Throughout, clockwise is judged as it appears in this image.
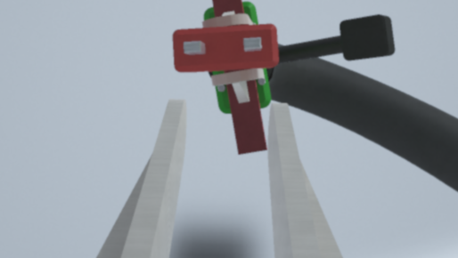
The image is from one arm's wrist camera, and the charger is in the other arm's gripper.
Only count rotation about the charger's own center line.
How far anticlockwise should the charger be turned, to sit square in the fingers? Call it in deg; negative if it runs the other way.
+6.3

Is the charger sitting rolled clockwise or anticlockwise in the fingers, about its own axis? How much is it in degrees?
Clockwise, 6.3°
